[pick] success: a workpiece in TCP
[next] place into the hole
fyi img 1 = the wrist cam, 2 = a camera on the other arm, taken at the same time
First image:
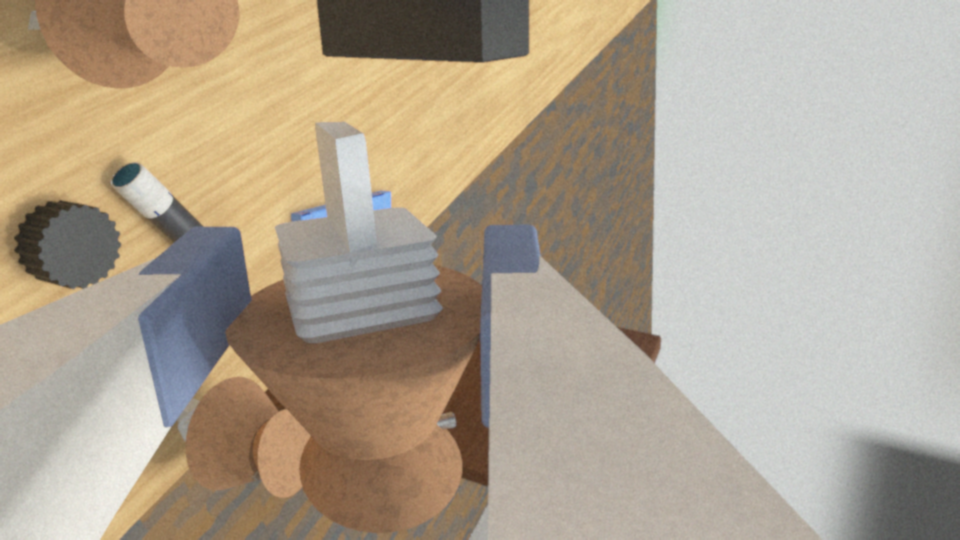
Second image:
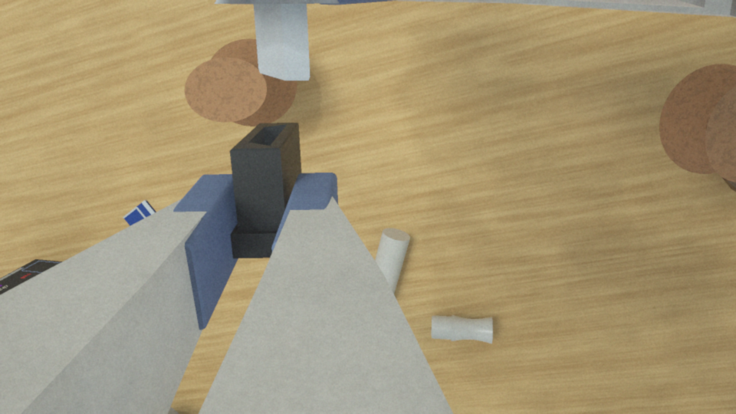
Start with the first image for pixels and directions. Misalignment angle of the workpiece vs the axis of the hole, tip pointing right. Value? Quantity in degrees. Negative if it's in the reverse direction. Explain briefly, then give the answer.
Tip at [339, 128]
50 mm back along its center line: [370, 384]
If it were straight, that would be at [365, 380]
The difference has a component of 5.0 px right
At about 5.11 px/mm, that's 5.0 / 5.11 = 1.0 mm
Its rear end leans asin(1.0 / 50) = 1° that way, so its tip points left
=> -1
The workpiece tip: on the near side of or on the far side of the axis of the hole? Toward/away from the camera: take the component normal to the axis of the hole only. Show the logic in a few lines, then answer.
The first image: tip at [339, 128], hole at [421, 56]
The second image: tip at [280, 75], hole at [268, 134]
Let g be the gap along the axis, d the offset away from the first image's camera, and s the offset to the right in the first image
s ≈ -14.0 mm
In the first image it looks 11.3 mm out along the axis: 1.0 g - 0.08 d = 11.3
In the second image it looks 4.6 mm across the axis (right is positive): -0.54 d - 0.84 s = 4.6
Solving: g = 12.4 mm, d = 13.3 mm
=> Far side
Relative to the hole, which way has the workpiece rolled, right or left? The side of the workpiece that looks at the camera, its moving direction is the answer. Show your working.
Across its tip, its midline runs from [324, 130] to [353, 127]
Matched to the hole, that would run from [328, 130] to [350, 126]
So it's rolled about 32° left
=> Left
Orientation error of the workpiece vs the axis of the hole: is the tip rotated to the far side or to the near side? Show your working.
Tip at [339, 128]
50 mm back along its center line: [370, 384]
If it were straight, that would be at [365, 380]
The difference has a component of 5.0 px to the near side
At about 2.6 px/mm, that's 5.0 / 2.6 = 1.9 mm
Its rear end leans asin(1.9 / 50) = 2° that way, so its tip points to the far side
=> Far side
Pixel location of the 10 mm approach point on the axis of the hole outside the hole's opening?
[425, 123]
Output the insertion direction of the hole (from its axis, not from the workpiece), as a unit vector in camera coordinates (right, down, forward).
[-0.03, -0.93, -0.37]
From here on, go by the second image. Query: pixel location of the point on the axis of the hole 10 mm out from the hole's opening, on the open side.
[264, 93]
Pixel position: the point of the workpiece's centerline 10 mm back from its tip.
[278, 37]
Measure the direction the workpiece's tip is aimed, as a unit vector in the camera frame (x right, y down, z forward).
[0.00, 0.93, 0.37]
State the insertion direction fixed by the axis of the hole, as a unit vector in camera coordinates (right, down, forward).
[0.02, 0.94, 0.33]
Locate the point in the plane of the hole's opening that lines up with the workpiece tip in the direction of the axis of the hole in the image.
[283, 120]
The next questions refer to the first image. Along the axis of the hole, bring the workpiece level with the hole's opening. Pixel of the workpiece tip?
[331, 54]
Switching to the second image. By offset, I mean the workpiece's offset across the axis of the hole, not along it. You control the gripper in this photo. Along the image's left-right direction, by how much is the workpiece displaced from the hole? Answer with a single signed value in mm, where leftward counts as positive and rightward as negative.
-4.3 mm
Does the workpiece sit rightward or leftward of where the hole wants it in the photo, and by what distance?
Rightward, 4.3 mm
